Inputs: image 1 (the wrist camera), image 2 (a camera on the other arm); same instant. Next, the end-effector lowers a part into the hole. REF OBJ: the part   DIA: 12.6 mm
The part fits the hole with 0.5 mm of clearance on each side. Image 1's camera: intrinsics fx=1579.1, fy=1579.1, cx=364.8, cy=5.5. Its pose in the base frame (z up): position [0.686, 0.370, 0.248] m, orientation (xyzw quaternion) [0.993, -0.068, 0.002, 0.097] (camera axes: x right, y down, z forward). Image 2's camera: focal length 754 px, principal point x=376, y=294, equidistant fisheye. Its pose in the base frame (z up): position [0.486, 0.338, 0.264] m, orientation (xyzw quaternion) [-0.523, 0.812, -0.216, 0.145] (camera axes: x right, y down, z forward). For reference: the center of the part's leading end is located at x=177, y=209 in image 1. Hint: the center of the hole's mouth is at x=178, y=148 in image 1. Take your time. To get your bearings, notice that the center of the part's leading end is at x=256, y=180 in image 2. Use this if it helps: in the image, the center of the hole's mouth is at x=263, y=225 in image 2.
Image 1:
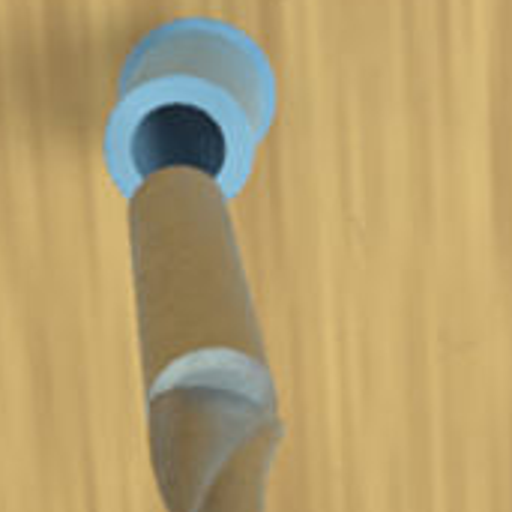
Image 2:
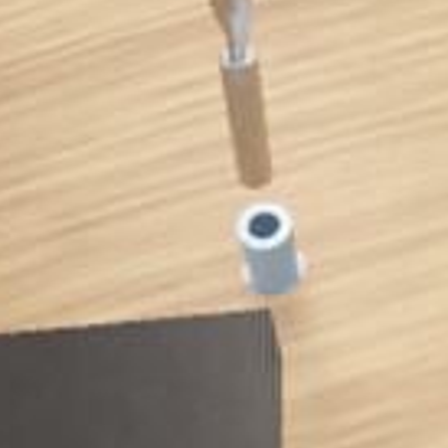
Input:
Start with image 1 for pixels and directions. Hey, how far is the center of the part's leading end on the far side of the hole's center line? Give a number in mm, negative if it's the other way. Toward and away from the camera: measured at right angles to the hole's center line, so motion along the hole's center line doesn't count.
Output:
0.1
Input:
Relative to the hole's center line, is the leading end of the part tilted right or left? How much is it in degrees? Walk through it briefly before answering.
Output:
Leading end at x=177, y=209
50 mm back along its center line: x=210, y=398
If it were straight, that would be at x=125, y=376
The difference has a component of 88.4 px right
At about 10.4 px/mm, that's 88.4 / 10.4 = 8.5 mm
Its rear end leans asin(8.5 / 50) = 10° that way, so its leading end points left
Answer: Left, 10°
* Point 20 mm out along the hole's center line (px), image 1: x=163, y=192
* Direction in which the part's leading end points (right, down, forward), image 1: [-0.18, -0.24, 0.95]
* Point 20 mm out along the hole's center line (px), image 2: x=256, y=193
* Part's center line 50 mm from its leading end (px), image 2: x=238, y=61
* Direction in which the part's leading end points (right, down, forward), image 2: [0.00, 0.64, 0.77]
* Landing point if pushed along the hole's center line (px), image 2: x=265, y=220
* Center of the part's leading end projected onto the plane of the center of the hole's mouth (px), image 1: x=194, y=154
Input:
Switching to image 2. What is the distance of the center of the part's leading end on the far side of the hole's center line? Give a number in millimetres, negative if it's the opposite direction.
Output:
2.3
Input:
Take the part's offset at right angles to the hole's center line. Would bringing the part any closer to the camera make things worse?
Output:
No
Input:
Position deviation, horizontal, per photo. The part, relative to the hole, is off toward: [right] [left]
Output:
Right
